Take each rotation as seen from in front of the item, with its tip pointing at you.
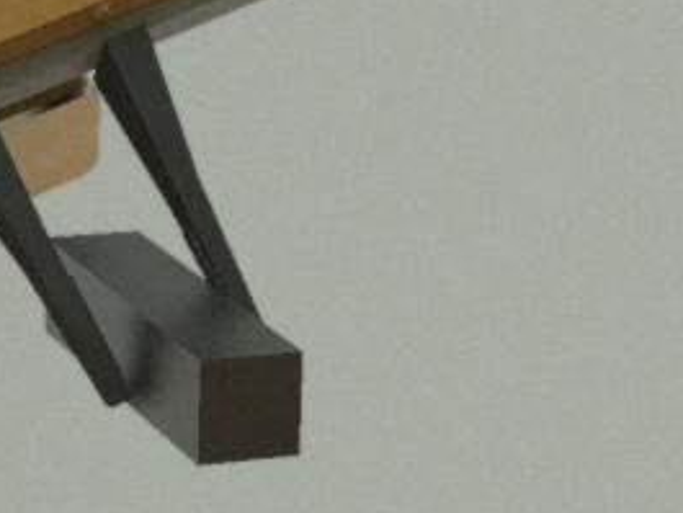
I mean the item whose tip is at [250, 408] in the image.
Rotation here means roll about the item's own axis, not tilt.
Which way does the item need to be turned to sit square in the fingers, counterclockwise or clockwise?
Counterclockwise
